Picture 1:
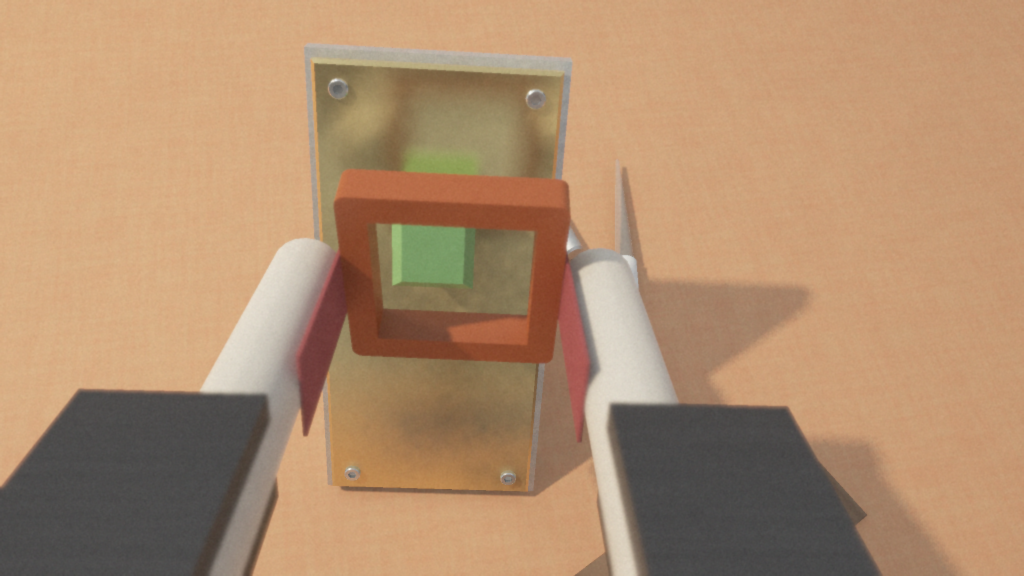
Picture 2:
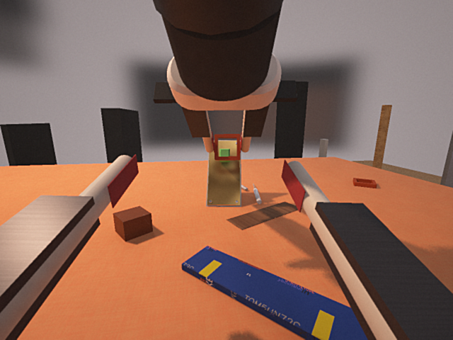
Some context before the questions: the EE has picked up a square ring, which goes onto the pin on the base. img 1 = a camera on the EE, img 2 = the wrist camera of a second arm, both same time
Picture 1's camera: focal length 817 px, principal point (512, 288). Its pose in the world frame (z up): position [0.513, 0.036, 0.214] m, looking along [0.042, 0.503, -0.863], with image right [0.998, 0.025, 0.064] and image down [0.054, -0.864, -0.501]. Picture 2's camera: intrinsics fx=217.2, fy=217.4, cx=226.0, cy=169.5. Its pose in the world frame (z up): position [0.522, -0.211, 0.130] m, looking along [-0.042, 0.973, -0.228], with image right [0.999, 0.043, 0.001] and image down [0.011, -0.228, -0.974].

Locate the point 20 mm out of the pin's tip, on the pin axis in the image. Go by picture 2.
(224, 147)
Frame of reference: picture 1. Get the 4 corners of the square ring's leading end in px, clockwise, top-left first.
(340, 167), (570, 178), (551, 334), (358, 325)
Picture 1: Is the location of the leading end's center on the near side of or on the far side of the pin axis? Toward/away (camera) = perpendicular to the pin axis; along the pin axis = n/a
near side
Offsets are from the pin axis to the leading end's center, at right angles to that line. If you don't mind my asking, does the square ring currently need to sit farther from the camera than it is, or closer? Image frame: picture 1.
farther
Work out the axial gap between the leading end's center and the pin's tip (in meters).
0.0101
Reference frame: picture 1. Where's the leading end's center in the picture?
(455, 258)
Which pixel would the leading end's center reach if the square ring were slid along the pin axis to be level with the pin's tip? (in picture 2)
(227, 150)
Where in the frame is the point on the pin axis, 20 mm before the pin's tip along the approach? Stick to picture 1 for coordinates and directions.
(425, 303)
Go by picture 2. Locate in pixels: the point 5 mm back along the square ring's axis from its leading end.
(227, 147)
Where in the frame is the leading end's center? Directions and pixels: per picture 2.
(227, 147)
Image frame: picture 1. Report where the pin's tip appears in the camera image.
(432, 254)
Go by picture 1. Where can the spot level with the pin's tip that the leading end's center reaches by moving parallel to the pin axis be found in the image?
(457, 236)
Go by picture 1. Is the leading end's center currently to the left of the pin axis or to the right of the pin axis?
right
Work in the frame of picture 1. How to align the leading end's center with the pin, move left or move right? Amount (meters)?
0.0043 m left
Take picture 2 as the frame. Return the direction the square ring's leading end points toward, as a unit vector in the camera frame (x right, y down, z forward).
[0.05, 0.05, 1.00]
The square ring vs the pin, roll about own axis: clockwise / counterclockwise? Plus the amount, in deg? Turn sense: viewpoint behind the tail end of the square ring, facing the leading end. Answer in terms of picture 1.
1 degree counterclockwise
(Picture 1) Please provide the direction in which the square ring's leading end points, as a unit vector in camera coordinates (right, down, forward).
[0.01, -0.69, 0.72]
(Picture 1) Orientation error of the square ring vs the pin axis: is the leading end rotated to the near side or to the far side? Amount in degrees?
17 degrees to the near side
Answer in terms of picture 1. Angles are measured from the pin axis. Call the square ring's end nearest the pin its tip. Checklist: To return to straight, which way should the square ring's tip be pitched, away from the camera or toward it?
The tip should be pitched 17° away from the camera.
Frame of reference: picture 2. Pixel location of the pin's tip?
(224, 153)
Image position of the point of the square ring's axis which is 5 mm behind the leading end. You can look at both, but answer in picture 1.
(453, 277)
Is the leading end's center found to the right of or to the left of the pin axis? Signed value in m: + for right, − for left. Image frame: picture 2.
0.0050
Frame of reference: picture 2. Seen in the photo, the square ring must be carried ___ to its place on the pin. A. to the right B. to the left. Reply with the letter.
B
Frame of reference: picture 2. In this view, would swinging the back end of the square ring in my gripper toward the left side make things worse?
Yes
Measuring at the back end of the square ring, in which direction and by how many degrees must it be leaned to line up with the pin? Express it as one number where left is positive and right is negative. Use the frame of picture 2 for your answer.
-2°
